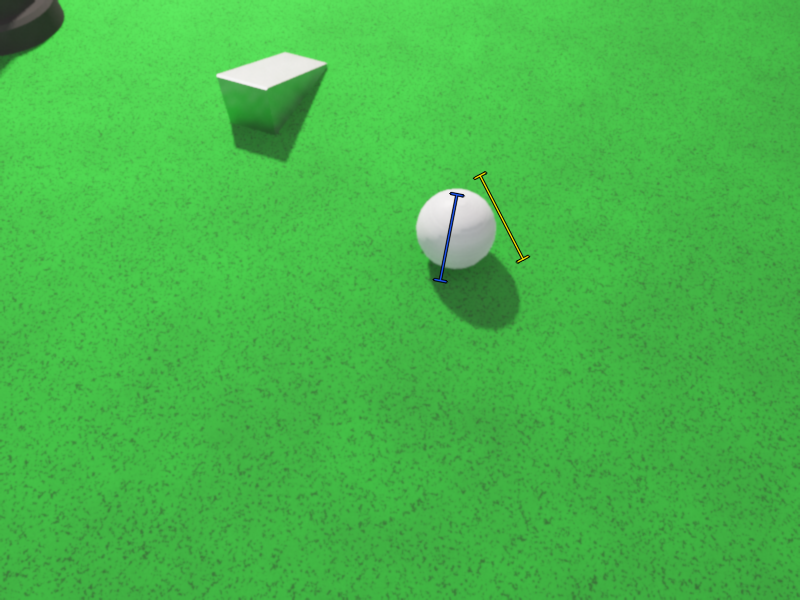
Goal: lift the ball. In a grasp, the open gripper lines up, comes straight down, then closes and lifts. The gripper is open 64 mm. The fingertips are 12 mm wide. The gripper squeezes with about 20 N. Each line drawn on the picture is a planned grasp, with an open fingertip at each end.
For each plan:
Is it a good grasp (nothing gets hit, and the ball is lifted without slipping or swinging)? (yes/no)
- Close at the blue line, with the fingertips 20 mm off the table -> yes
